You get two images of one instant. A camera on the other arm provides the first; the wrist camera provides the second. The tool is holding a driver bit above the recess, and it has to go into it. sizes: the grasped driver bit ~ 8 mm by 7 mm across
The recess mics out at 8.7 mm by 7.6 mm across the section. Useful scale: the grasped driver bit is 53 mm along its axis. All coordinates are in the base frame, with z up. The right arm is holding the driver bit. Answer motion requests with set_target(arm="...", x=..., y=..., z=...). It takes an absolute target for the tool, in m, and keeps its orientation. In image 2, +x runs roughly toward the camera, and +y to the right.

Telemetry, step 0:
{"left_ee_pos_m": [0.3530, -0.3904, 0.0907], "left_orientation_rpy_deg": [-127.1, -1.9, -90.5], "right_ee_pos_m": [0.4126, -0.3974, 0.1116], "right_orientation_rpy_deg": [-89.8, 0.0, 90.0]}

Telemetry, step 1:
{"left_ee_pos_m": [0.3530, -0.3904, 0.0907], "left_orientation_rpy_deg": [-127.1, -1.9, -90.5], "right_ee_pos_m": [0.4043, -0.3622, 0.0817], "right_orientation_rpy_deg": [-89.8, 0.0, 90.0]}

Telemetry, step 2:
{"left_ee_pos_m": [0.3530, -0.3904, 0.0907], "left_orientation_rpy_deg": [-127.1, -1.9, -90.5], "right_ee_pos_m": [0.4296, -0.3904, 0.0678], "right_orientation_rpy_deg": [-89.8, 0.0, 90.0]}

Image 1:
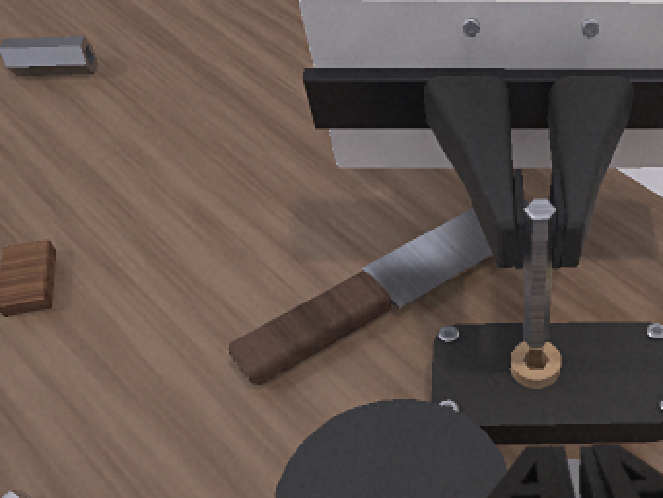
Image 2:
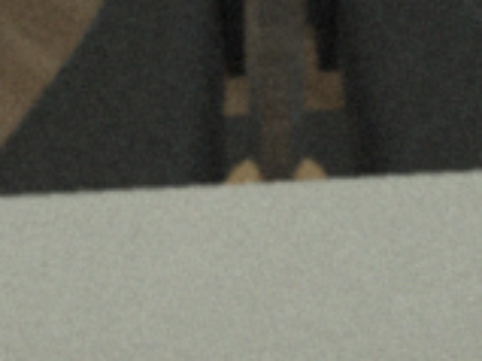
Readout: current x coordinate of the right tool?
0.4296 m
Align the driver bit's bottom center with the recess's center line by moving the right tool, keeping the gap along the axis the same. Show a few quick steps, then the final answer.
Now at [0.4296, -0.3904, 0.0678]
Move by [-0.0015, -0.0004, 0.0000]
x: 0.4296 - 0.0015 = 0.4281
y: -0.3904 - 0.0004 = -0.3908
z: 0.0678 + 0.0000 = 0.0678
So: set_target(arm="right", x=0.4281, y=-0.3908, z=0.0678)
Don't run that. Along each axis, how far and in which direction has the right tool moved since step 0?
[0.0170, 0.0070, -0.0438]
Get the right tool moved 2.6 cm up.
set_target(arm="right", x=0.4296, y=-0.3904, z=0.0938)
